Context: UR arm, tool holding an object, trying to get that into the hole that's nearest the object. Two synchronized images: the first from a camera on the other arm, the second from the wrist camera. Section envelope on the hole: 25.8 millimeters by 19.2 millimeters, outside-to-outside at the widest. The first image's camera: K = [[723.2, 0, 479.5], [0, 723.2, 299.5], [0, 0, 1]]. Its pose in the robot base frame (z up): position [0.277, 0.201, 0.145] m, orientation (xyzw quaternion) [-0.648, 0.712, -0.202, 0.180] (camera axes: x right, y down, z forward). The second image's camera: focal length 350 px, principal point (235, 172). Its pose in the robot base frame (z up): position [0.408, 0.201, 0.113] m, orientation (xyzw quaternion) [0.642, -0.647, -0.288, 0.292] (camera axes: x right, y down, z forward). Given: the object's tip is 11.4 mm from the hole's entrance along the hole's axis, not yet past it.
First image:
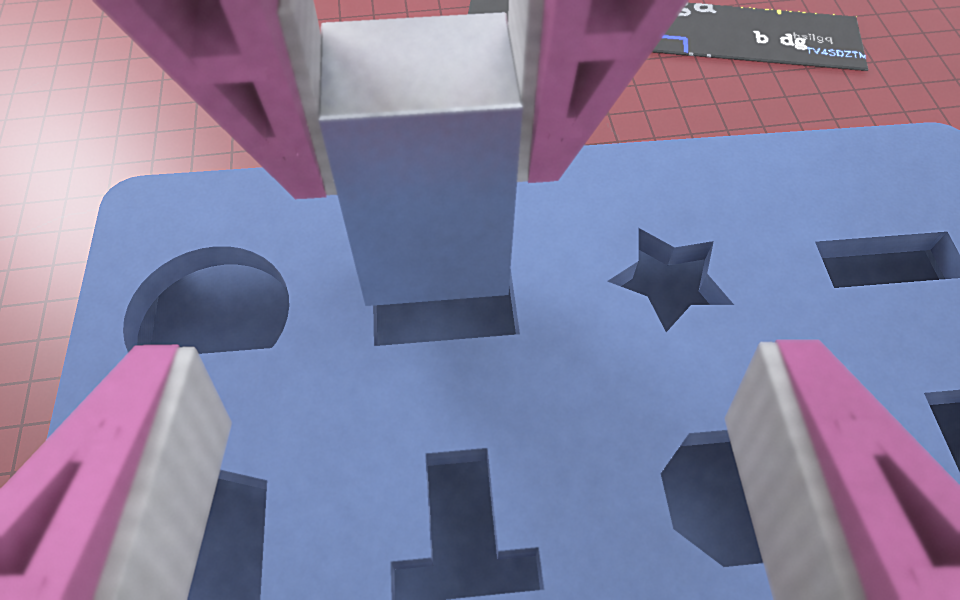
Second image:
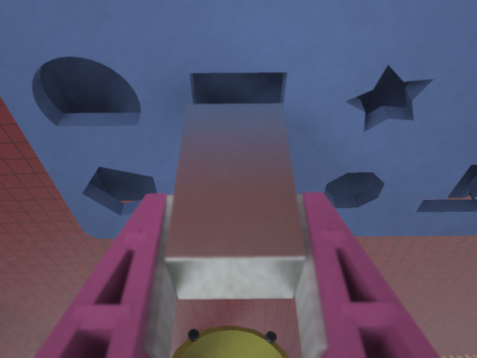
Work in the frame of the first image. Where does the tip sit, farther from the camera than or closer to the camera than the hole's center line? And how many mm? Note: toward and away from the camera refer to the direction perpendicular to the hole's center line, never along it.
0.0 mm
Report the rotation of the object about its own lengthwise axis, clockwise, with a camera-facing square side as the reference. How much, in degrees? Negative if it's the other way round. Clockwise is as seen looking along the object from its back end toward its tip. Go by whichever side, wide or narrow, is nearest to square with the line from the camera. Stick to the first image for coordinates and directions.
0
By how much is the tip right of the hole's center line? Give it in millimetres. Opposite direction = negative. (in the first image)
-1.2
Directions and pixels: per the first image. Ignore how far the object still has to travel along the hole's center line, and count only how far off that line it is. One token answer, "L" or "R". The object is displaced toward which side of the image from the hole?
L
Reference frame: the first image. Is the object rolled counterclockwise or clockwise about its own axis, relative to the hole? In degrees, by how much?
0°
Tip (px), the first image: (434, 259)
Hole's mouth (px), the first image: (443, 294)
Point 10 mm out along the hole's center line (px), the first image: (441, 263)
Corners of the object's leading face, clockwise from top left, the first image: (364, 224), (497, 214), (508, 295), (365, 307)
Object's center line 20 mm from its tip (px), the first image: (427, 181)
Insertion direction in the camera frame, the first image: [-0.01, 0.52, 0.85]
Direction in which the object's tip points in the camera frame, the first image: [-0.01, 0.52, 0.85]
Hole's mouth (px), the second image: (238, 102)
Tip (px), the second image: (234, 129)
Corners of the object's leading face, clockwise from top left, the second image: (186, 103), (282, 102), (276, 151), (192, 152)
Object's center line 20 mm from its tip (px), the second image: (234, 188)
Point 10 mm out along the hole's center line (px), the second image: (238, 125)
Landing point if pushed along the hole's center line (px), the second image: (234, 102)
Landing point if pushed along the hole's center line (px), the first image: (437, 294)
